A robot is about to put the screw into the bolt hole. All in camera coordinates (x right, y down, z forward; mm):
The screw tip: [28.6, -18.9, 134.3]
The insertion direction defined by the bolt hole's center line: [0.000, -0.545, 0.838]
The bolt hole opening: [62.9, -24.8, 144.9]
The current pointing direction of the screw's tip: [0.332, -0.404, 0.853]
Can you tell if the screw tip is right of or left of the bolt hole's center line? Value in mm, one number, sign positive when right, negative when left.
-34.3
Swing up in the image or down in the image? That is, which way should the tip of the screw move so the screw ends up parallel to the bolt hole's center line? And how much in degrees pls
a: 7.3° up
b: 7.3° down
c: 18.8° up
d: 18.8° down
a
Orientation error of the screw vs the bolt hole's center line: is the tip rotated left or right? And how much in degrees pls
right, 19.4°
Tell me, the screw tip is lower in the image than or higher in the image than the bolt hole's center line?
higher
